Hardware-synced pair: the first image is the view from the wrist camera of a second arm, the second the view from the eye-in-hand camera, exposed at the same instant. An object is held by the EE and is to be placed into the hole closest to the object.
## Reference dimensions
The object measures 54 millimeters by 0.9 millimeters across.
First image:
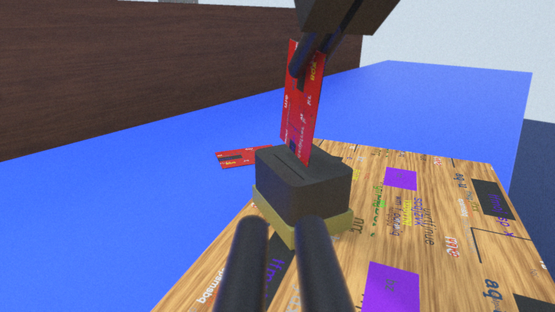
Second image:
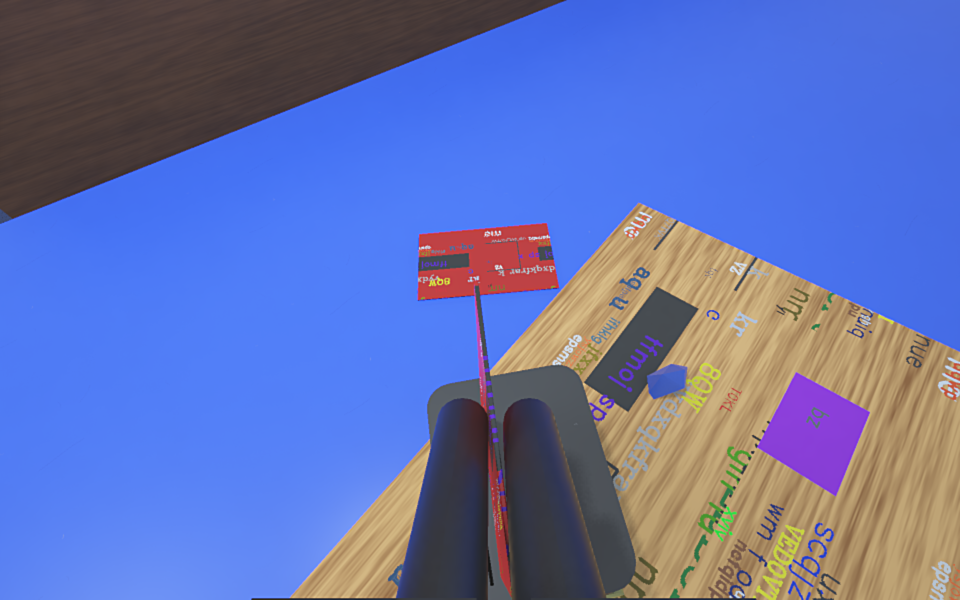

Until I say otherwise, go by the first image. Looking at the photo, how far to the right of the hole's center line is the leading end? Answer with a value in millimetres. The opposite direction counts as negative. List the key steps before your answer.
Leading end at (292, 151), hole at (287, 165)
Gap along the axis ≈ 12.3 mm
Pushed straight in, it lands at (292, 164)
Its miss has a component of 4.6 px right
Scale that way ≈ 1.16 px/mm
Offset = 4.6 / 1.16 = 4.0 mm
So: 4.0
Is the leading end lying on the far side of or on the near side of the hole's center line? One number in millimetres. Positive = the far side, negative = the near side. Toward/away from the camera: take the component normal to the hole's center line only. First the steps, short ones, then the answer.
The first image: leading end at (292, 151), hole at (287, 165)
The second image: leading end at (491, 482), hole at (479, 497)
Let g be the gap along the axis, d the offset away from the first image's camera, and s the offset to the right in the first image
s ≈ 4.0 mm
In the first image it looks 12.5 mm out along the axis: 0.89 g + 0.45 d = 12.5
In the second image it looks 2.9 mm out along the axis: 0.23 g + 0.76 d - 0.61 s = 2.9
Solving: g = 12.4 mm, d = 3.3 mm
So: 3.3
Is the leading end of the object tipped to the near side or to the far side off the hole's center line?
Far side
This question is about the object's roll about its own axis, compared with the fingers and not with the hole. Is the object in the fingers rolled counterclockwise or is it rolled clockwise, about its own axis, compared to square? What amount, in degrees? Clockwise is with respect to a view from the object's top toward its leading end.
Counterclockwise, 7°
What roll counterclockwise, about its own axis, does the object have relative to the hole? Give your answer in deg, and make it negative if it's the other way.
-3
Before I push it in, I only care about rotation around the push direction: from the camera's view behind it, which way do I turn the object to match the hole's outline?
Counterclockwise
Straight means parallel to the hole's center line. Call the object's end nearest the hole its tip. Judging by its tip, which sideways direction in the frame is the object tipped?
Left
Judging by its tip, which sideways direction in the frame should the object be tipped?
Right
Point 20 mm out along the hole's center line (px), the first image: (288, 144)
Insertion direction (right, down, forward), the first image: [-0.01, 0.91, 0.42]
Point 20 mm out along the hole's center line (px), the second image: (474, 482)
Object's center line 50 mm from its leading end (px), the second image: (491, 454)
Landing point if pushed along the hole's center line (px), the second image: (492, 491)
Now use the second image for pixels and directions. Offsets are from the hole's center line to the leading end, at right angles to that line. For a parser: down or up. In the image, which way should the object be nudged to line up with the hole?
down
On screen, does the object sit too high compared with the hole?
Yes
